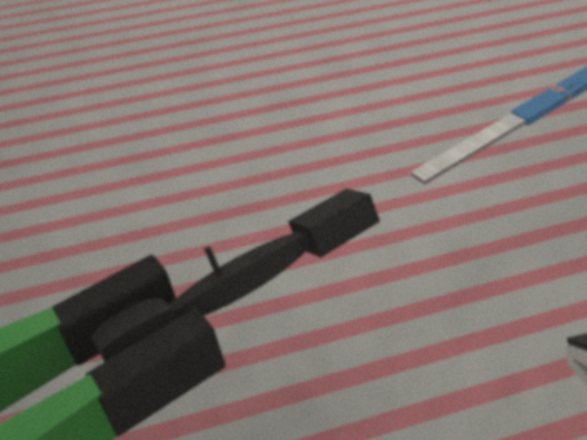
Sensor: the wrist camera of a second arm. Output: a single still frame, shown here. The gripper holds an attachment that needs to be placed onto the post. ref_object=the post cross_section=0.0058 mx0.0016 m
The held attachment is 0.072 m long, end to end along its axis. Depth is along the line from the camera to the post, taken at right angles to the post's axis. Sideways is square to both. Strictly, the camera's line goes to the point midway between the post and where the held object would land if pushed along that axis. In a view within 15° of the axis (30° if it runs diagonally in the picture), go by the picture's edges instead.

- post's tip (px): x=417, y=178
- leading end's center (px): x=363, y=204
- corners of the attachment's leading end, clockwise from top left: x=345, y=187, x=370, y=192, x=381, y=222, x=356, y=215
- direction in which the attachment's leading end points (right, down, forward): [0.76, -0.40, 0.51]
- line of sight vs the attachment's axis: 65 degrees
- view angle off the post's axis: 61 degrees
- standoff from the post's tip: 19.4 mm
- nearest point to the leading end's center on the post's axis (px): x=364, y=210
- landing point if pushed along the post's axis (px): x=417, y=172
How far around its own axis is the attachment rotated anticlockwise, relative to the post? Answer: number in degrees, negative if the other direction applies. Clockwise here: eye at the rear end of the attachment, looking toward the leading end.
23
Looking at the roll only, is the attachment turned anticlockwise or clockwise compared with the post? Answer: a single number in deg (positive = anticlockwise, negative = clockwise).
23
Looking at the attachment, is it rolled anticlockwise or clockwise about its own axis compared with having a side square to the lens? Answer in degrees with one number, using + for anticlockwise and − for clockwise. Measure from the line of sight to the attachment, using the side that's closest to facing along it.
-22
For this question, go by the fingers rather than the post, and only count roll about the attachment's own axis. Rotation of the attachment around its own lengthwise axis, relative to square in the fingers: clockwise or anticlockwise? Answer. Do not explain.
anticlockwise
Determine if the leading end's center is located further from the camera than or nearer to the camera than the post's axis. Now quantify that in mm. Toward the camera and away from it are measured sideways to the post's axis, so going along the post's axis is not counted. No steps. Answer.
1.3 mm nearer
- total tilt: 0 degrees
